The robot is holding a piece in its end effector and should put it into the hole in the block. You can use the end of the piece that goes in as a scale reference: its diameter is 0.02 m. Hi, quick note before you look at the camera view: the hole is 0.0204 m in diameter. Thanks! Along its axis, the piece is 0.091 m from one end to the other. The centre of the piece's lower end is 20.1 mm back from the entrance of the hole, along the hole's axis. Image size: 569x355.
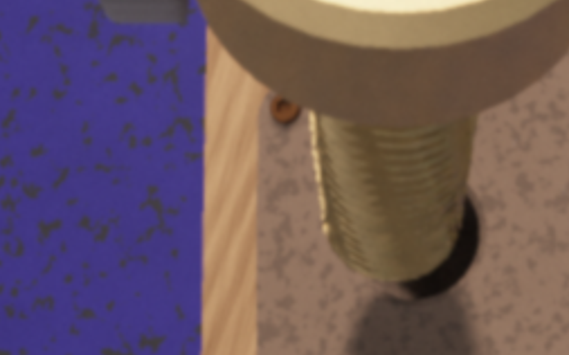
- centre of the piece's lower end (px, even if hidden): (392, 218)
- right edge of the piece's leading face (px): (455, 221)
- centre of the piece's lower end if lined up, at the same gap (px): (377, 210)
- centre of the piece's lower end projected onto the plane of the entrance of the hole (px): (430, 241)

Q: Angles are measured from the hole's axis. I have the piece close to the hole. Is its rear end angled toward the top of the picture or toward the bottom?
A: Top

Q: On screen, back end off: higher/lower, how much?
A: Higher, 9°

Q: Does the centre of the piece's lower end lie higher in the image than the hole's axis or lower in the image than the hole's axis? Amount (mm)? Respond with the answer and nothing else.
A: 1.3 mm lower

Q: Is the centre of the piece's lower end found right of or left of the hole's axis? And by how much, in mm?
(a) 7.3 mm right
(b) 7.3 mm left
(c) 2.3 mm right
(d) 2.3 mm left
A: c

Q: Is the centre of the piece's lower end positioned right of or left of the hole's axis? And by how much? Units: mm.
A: 2.3 mm right
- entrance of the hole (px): (415, 234)
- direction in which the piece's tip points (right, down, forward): [-0.02, 0.44, 0.90]
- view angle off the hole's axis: 19°

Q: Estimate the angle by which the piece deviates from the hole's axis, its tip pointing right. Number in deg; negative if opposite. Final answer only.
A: -17
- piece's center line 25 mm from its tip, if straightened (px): (334, 181)
